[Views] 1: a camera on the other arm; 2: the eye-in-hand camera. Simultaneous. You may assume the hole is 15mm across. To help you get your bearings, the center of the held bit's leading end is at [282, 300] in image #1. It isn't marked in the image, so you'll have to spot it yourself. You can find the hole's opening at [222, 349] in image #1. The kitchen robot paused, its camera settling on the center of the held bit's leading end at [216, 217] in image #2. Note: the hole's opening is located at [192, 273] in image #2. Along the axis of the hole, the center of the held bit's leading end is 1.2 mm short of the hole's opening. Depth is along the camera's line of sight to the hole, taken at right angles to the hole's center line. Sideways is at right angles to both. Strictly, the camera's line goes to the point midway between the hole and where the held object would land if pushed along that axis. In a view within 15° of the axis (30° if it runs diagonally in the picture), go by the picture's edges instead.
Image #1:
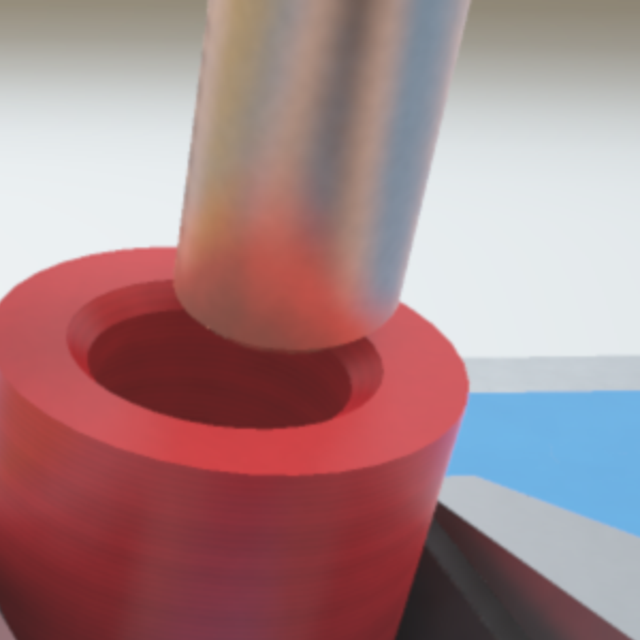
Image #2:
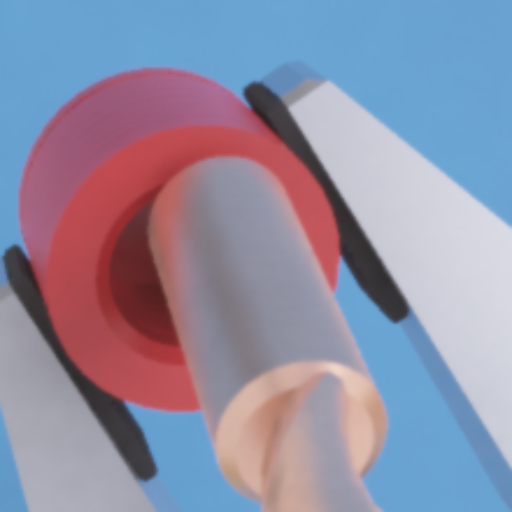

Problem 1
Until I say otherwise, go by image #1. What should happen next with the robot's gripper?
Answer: Tilt the held bit's tail end 2° right and 10° away from the camera, pivoting on its leading end. Shift the held bit 2.7 mm left and 5.0 mm toward the camera. Then slide it straight in.
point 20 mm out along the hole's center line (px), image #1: [294, 8]
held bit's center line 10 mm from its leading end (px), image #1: [308, 154]
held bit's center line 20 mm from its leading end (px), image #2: [256, 320]
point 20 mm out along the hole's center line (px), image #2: [233, 340]
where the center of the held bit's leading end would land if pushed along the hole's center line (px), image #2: [214, 214]
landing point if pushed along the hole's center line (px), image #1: [278, 318]
